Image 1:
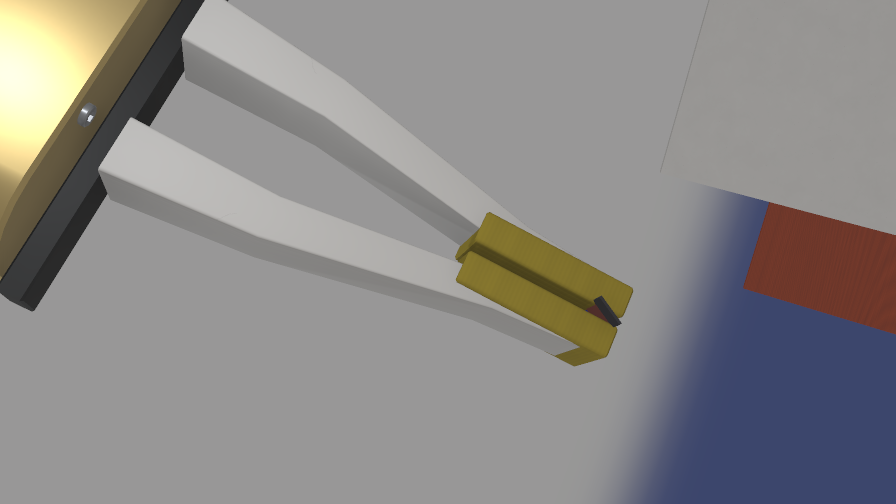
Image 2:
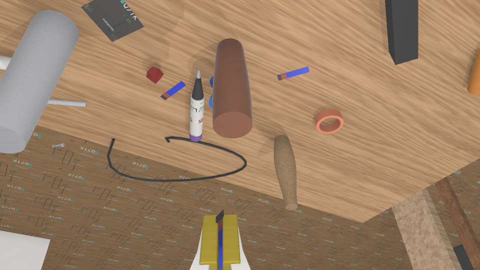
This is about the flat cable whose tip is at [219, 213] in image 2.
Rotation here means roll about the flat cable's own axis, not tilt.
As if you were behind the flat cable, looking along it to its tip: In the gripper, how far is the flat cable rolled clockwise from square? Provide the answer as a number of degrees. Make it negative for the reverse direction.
-28
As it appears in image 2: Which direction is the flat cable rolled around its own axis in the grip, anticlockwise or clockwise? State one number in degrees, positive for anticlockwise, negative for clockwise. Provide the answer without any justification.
-28
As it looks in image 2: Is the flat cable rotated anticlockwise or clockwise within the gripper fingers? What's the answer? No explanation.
Clockwise
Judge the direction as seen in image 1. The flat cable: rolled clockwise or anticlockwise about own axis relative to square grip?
Clockwise
